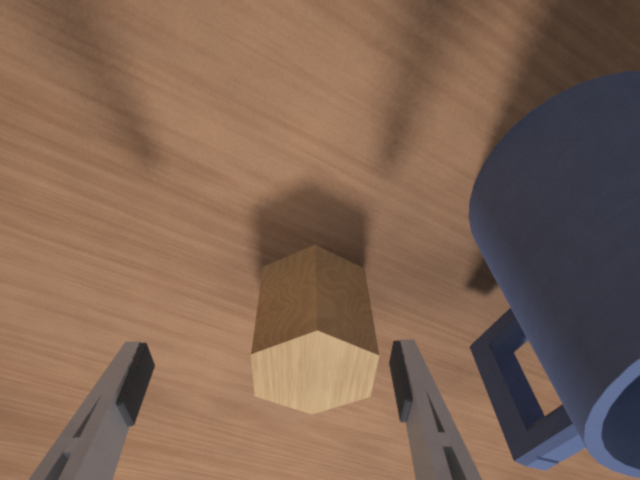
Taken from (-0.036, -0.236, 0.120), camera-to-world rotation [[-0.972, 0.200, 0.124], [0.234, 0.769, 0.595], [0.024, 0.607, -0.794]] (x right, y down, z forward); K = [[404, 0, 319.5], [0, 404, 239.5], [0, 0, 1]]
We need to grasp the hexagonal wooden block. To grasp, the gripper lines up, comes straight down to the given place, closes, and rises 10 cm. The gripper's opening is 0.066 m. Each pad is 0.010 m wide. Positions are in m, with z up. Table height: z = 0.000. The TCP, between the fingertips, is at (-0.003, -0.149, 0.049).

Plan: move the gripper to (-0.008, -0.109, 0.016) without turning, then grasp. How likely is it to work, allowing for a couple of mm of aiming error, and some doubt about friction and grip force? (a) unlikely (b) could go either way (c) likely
c

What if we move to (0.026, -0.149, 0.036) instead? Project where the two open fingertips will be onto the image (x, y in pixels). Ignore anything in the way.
(77, 332) and (290, 330)

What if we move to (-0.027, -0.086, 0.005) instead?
(298, 347) and (444, 346)

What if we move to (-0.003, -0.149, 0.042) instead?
(159, 332) and (386, 330)

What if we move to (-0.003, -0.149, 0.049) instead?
(152, 352) and (390, 350)

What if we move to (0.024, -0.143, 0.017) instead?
(116, 299) and (302, 298)
